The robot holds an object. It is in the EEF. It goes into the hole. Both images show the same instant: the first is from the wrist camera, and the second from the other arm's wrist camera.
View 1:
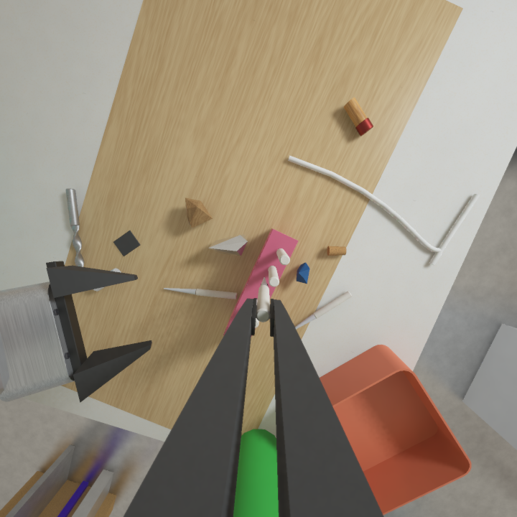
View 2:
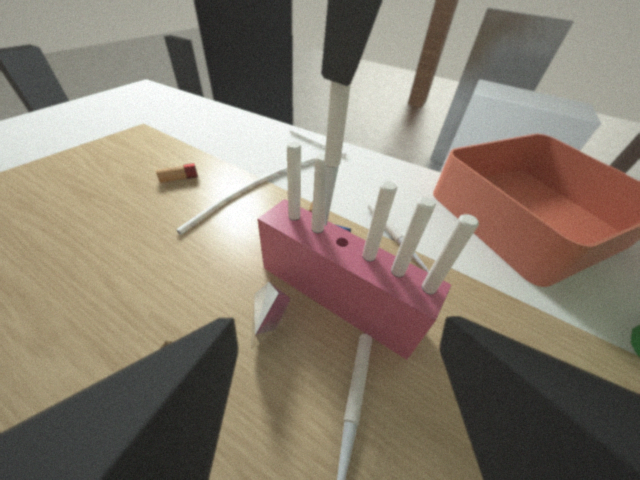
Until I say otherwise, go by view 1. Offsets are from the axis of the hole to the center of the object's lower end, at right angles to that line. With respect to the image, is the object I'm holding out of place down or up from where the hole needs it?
up
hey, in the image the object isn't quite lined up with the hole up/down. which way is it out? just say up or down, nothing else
up
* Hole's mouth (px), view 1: [264, 286]
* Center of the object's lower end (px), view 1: [264, 277]
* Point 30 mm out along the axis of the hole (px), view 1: [264, 293]
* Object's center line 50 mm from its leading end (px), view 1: [263, 290]
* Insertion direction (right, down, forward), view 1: [0.03, -0.14, 0.99]
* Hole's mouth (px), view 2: [342, 242]
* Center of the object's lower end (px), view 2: [325, 224]
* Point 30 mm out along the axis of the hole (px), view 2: [347, 209]
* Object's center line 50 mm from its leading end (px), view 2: [332, 158]
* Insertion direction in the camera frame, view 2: [-0.08, 0.69, 0.72]
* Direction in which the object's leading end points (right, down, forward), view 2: [-0.09, 0.69, 0.72]
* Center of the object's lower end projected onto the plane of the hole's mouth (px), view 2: [324, 238]
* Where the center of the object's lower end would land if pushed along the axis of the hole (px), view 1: [264, 275]
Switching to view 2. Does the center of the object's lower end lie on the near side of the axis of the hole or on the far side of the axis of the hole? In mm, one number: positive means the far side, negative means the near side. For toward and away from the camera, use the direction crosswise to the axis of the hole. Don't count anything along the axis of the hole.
0.8
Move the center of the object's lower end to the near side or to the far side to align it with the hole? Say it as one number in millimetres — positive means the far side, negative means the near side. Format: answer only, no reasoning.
-0.8
